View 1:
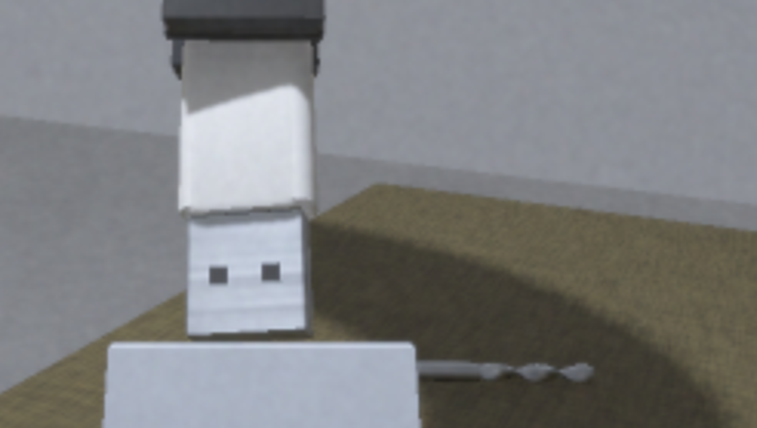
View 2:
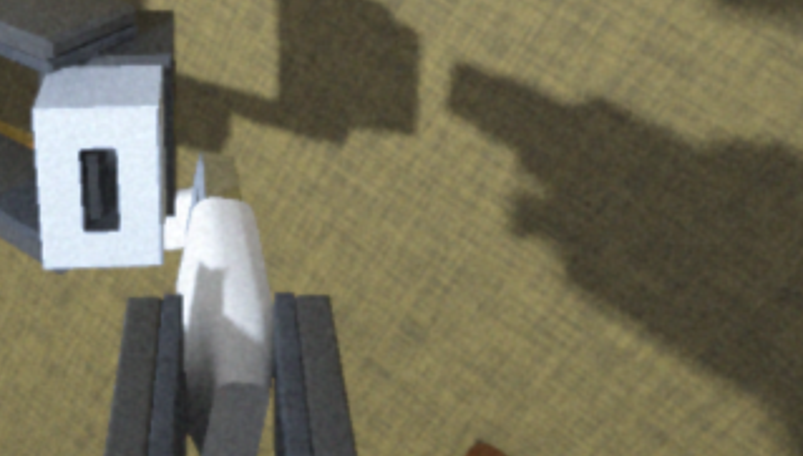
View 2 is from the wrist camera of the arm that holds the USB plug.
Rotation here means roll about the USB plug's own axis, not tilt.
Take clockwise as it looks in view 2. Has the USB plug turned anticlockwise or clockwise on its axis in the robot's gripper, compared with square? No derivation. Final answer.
Clockwise
